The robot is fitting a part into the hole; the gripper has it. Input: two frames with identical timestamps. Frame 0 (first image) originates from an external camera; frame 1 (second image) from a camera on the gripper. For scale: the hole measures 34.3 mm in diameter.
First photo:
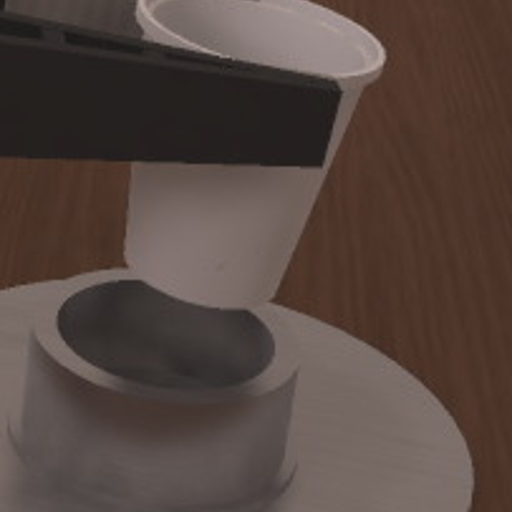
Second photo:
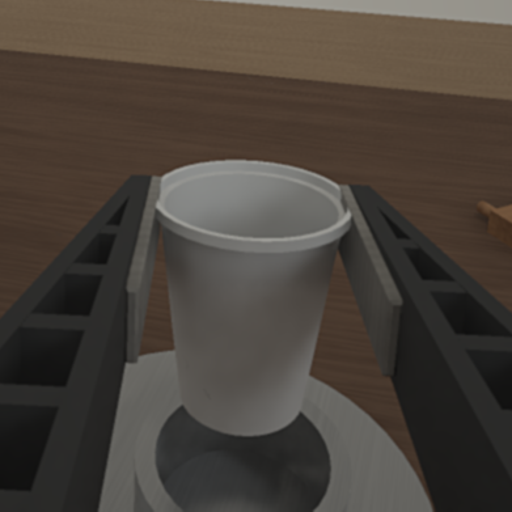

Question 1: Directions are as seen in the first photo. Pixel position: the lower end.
(200, 269)
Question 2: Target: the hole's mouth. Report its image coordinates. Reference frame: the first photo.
(165, 332)
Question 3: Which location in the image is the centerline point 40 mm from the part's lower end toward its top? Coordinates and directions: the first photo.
(259, 32)
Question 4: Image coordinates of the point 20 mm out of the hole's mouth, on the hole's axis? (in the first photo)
(181, 216)
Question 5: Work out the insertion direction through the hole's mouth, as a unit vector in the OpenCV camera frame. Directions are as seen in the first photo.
[-0.09, 0.95, 0.31]
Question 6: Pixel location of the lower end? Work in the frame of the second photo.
(240, 391)
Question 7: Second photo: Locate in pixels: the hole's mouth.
(242, 453)
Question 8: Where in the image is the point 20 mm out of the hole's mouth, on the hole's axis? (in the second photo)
(248, 368)
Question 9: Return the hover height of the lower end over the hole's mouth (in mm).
10.8 mm
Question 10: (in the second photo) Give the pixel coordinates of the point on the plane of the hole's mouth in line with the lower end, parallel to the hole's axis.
(237, 435)
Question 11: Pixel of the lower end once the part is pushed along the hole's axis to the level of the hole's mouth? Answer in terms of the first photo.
(191, 330)
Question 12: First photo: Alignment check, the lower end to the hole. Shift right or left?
Left
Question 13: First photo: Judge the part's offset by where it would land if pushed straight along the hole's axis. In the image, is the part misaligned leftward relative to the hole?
No
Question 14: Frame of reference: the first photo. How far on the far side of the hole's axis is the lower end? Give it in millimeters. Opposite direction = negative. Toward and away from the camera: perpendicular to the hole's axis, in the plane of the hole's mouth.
1.7
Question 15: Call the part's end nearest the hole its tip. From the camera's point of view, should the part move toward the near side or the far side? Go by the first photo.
Toward the near side.
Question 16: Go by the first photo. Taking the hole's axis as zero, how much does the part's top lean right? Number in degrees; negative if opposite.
5
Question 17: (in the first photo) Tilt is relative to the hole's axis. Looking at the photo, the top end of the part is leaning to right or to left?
right
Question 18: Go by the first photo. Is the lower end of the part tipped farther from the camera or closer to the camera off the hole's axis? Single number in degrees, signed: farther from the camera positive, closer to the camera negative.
-1
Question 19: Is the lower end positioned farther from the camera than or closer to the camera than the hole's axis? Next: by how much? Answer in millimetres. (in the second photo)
Farther, 4.2 mm
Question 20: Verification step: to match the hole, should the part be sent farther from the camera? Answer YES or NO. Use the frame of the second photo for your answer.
NO
